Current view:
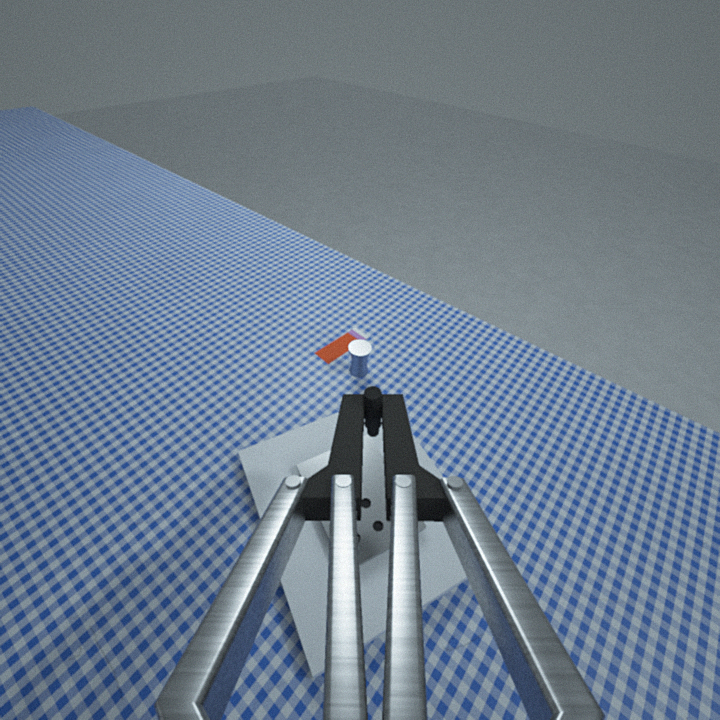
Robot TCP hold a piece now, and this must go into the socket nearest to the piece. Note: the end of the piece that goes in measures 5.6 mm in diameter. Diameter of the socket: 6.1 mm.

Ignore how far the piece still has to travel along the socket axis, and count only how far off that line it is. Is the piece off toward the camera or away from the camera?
away from the camera
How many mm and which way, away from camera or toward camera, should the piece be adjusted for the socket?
4.0 mm toward the camera.
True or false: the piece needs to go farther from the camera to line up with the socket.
False
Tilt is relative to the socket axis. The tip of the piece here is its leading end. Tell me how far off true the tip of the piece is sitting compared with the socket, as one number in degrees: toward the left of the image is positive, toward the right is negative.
-4.3°
